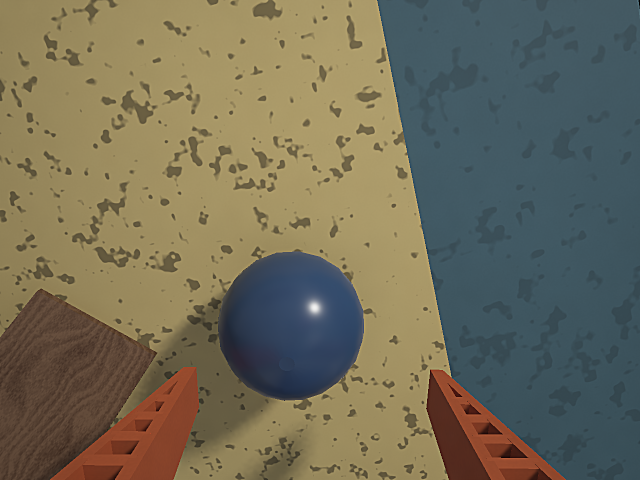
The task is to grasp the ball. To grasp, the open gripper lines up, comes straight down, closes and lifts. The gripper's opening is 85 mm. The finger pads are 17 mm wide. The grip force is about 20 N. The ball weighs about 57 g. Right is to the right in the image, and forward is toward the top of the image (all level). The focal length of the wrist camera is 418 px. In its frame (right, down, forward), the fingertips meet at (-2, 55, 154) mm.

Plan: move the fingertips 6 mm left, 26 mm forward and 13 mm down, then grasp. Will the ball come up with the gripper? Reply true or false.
true

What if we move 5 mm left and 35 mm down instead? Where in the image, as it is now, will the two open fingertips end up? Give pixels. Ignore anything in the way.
(207, 339) and (397, 341)
